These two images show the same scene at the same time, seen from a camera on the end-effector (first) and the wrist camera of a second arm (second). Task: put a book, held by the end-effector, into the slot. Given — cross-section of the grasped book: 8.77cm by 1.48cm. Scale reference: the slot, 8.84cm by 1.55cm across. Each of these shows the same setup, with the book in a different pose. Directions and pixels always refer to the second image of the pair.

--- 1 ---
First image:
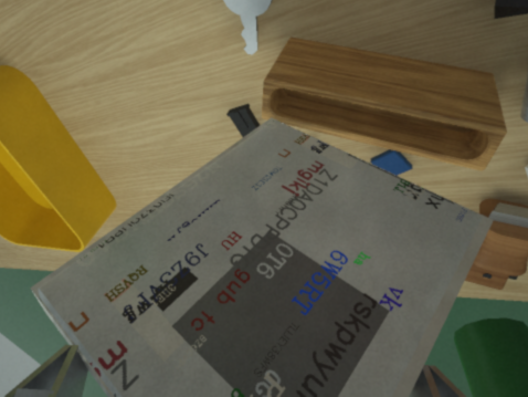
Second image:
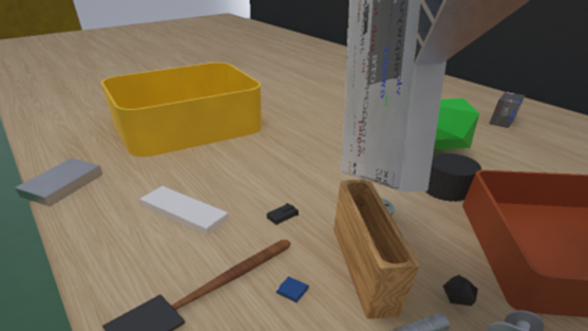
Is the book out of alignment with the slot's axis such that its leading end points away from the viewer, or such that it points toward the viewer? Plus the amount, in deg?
Toward, 20°
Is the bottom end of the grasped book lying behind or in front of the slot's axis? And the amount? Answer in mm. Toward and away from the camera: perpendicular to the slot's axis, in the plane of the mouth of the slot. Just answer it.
In front, 1.7 mm
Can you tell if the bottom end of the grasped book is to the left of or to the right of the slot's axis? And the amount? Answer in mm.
Left, 4.0 mm
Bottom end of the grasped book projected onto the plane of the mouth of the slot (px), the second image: [367, 217]

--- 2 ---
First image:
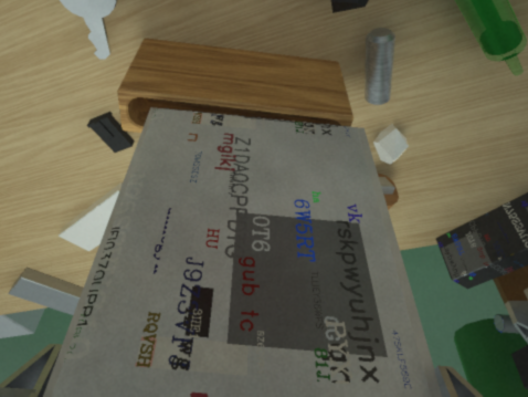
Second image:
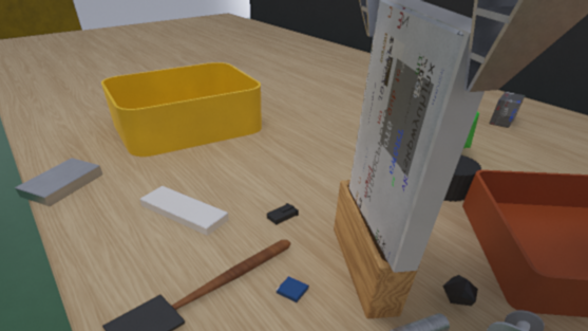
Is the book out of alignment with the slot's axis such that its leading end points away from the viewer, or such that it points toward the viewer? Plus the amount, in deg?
0°
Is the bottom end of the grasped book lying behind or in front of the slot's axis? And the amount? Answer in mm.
In front, 8.2 mm
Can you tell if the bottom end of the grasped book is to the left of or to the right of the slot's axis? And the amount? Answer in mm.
Right, 3.1 mm
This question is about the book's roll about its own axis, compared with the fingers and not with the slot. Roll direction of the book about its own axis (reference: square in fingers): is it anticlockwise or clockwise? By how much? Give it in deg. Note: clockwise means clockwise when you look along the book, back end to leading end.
Clockwise, 4°
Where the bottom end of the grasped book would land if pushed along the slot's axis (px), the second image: [377, 224]

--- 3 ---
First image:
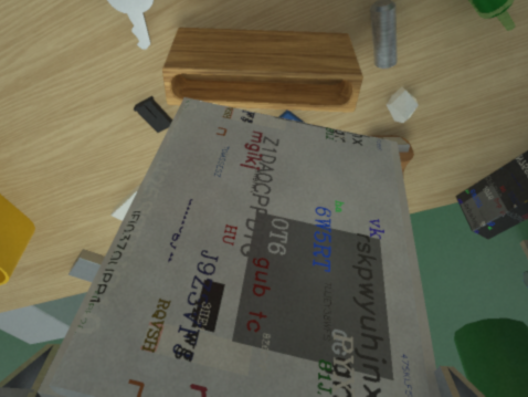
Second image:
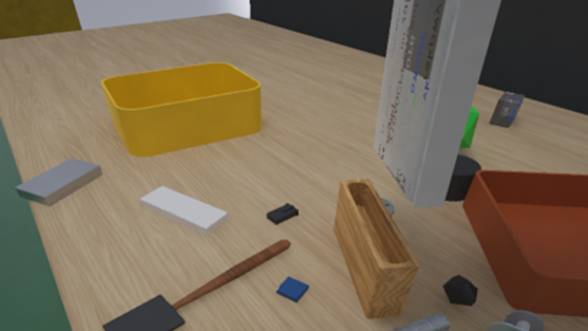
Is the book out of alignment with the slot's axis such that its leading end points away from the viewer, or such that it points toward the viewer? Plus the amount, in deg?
Toward, 7°
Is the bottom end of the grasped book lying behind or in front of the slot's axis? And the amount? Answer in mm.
In front, 6.8 mm
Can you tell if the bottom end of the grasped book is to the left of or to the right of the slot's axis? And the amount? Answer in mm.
Right, 8.8 mm
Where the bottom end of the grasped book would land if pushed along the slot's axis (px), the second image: [387, 225]

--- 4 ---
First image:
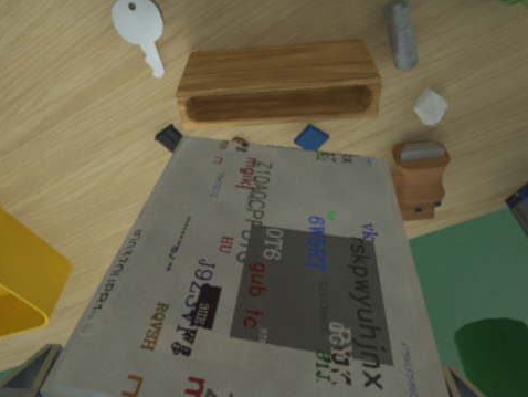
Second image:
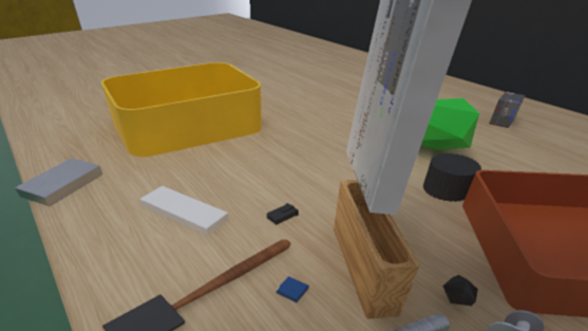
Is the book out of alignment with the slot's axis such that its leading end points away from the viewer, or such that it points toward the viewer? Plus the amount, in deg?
Toward, 8°
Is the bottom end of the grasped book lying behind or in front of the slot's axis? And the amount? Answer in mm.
In front, 3.8 mm
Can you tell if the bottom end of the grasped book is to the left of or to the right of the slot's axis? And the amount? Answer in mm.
Left, 9.1 mm
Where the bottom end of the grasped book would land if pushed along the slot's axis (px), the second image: [359, 217]

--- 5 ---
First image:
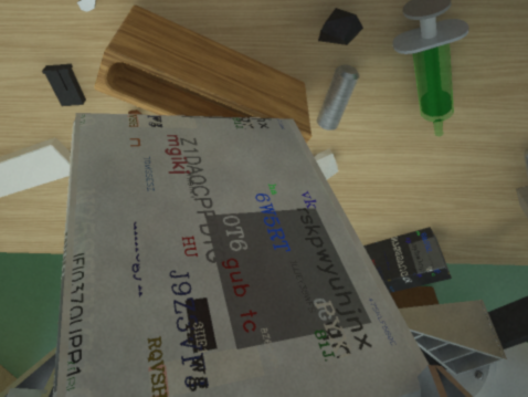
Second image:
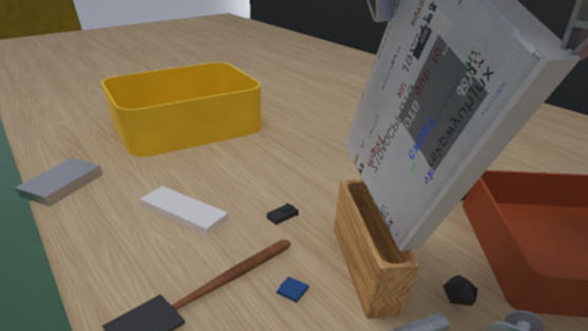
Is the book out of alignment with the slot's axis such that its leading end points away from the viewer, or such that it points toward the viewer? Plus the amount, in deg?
Away, 13°
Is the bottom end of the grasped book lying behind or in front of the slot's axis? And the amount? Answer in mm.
Behind, 5.6 mm
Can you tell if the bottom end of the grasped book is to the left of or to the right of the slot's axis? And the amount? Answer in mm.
Left, 0.9 mm
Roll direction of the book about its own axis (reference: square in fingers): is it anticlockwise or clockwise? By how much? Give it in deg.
Clockwise, 14°
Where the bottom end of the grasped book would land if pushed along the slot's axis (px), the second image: [374, 211]
